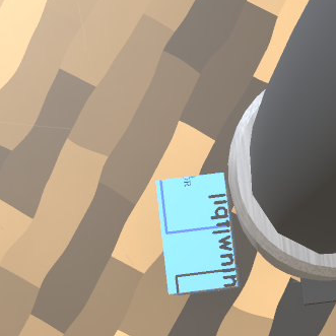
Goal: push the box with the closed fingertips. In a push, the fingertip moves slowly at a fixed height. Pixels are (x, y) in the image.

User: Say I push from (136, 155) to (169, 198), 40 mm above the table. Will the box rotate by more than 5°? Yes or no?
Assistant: No
